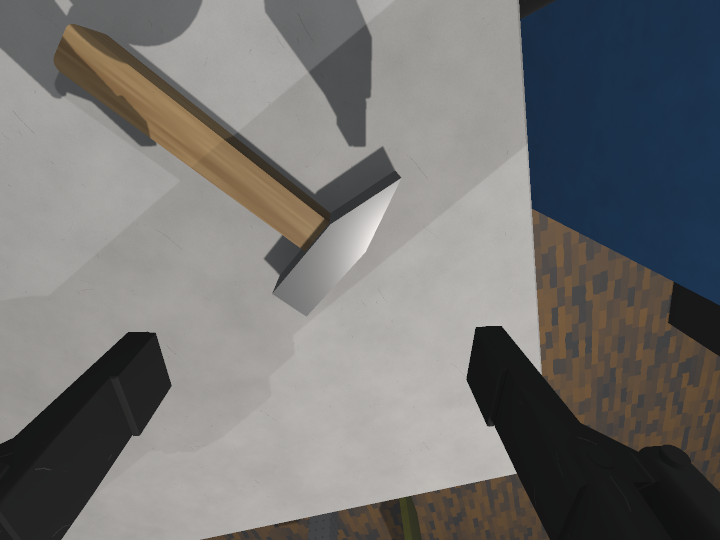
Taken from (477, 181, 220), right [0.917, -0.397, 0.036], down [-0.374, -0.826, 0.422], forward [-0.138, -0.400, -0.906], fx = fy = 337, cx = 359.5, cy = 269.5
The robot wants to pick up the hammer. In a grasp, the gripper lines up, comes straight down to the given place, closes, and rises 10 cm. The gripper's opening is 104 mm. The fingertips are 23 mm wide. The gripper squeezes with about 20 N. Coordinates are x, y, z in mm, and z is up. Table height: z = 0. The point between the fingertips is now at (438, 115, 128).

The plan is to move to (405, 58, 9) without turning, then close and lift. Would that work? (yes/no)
no

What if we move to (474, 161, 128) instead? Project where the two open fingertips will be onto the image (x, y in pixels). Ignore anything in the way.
(171, 191) and (551, 190)

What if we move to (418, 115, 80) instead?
(180, 306) and (399, 303)

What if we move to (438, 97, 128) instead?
(196, 396) and (483, 389)

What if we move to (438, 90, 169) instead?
(148, 535) and (545, 520)

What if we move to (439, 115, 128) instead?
(167, 358) and (473, 352)

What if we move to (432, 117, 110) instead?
(173, 330) and (440, 326)

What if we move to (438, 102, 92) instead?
(222, 327) and (451, 324)

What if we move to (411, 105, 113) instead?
(145, 376) and (402, 370)
